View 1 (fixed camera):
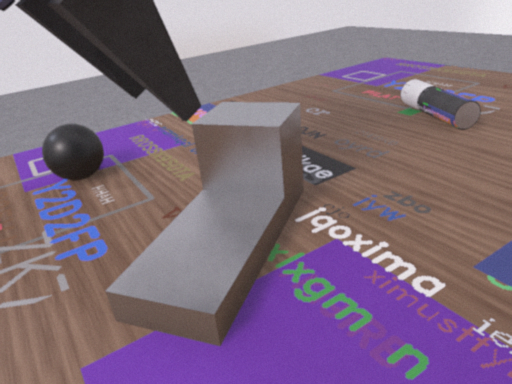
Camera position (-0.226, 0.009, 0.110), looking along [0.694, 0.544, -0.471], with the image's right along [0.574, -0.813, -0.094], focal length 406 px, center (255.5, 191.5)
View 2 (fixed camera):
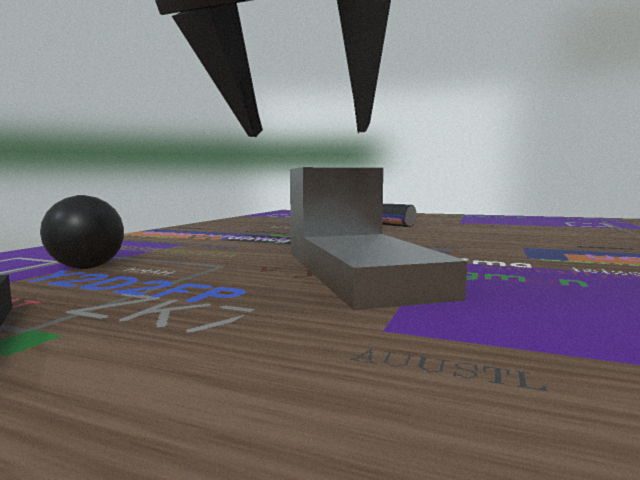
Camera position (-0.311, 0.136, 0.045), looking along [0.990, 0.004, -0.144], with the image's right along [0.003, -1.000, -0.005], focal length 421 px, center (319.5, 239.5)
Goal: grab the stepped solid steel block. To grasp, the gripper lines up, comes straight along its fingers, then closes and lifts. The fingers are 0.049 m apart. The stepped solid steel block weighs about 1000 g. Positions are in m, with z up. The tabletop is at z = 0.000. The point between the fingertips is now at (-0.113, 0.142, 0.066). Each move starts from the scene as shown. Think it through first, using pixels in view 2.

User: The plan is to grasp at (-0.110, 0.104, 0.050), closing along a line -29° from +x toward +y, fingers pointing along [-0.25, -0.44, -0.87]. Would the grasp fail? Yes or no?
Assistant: Open fingertips: (369, 166) and (406, 168)
Their height above the table: 0.050 m
Way in: clear.
Between the pads: nothing. They close 0.006 m to the side of it.
Answer: Yes

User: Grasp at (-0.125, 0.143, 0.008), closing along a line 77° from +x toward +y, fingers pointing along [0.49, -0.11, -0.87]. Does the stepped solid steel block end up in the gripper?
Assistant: Open fingertips: (253, 259) and (359, 263)
Their height above the table: 0.008 m
Way in: a finger hits the stepped solid steel block at (357, 252).
Answer: No

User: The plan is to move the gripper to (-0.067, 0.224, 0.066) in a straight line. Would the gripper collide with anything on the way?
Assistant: Path of the gripper's tip: (307, 131) to (165, 141)
Height above the table: 0.066 m to 0.066 m
Nothing is in the way.
Answer: No
